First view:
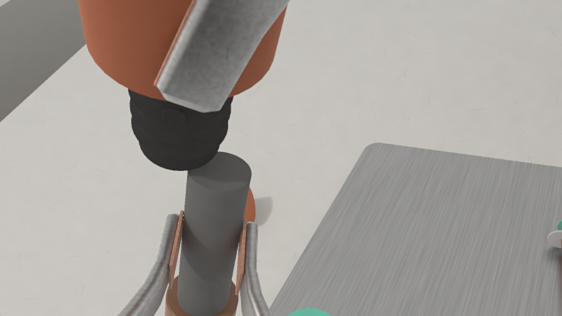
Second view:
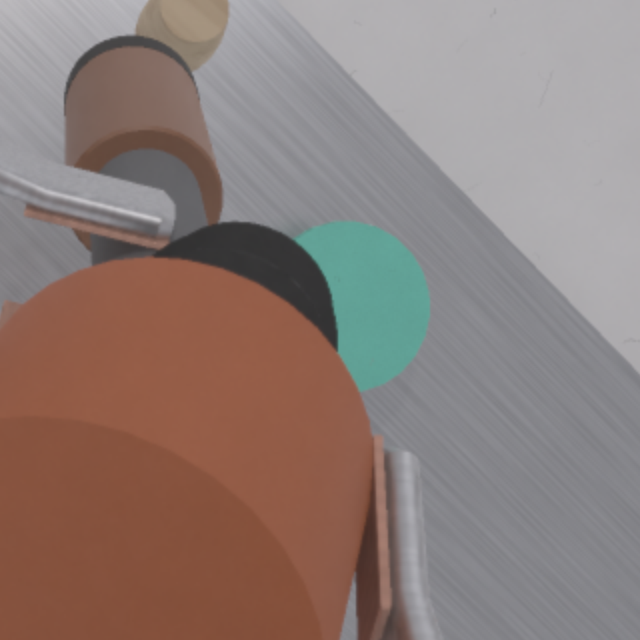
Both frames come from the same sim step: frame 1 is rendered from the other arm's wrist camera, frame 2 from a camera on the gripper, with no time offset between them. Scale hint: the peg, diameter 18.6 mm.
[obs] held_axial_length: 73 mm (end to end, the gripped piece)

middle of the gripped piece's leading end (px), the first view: (180, 138)
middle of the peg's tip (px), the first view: (220, 170)
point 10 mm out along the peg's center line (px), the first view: (224, 142)
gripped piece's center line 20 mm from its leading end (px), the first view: (182, 91)
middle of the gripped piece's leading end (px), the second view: (242, 308)
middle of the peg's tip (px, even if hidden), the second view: (167, 367)
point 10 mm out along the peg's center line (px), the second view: (173, 405)
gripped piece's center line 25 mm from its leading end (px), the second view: (198, 393)
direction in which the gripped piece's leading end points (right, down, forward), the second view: [0.14, -0.33, 0.93]
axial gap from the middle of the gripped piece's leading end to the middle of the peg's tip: 5.0 mm
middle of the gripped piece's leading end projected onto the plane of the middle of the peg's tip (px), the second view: (237, 291)
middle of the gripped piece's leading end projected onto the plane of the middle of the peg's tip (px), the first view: (179, 152)

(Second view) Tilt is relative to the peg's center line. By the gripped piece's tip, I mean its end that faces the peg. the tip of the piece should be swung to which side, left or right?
left

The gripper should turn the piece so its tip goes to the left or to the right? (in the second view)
So the tip goes to the left.

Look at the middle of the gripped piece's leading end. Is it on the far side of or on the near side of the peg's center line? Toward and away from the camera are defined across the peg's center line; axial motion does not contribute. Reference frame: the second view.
near side

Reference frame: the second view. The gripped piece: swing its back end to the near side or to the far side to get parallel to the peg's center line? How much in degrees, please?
7° to the far side

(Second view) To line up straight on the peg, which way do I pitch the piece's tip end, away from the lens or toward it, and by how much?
Toward the lens, 7°

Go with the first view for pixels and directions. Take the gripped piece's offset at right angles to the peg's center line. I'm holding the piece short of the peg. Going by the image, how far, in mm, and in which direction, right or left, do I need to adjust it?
12.3 mm, right
